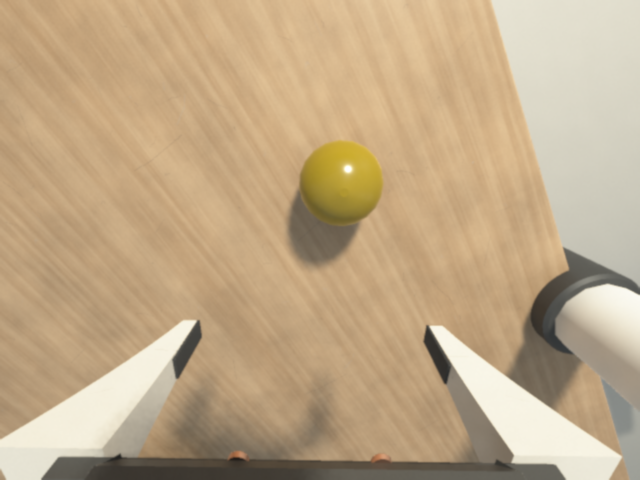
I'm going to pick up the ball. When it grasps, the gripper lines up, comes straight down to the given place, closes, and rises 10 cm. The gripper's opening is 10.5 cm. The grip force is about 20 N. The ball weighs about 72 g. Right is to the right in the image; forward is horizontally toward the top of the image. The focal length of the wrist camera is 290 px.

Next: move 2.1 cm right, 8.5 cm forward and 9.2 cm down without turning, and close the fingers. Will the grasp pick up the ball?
No

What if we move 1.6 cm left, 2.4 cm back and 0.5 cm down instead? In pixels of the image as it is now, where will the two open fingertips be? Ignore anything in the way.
(180, 361) and (384, 365)

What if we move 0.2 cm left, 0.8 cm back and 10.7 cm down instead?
(249, 253) and (377, 257)

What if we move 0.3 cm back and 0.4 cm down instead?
(205, 329) and (421, 333)

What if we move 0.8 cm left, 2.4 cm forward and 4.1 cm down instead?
(209, 247) and (392, 252)
